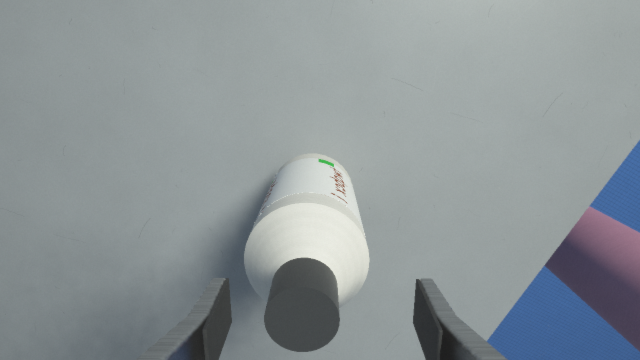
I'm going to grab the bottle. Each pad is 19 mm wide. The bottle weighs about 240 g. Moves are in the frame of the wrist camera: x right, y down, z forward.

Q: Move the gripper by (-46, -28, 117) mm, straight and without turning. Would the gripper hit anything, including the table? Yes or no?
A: Yes

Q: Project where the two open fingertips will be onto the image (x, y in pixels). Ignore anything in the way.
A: (202, 207) and (306, 207)

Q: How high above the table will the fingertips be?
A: 22 mm

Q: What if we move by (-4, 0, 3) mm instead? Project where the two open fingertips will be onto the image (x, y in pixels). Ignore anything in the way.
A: (221, 298) and (401, 298)

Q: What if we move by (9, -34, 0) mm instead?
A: (254, 211) and (438, 212)

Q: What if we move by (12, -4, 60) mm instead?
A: (278, 258) and (409, 258)

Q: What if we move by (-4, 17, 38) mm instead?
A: (240, 310) and (387, 311)
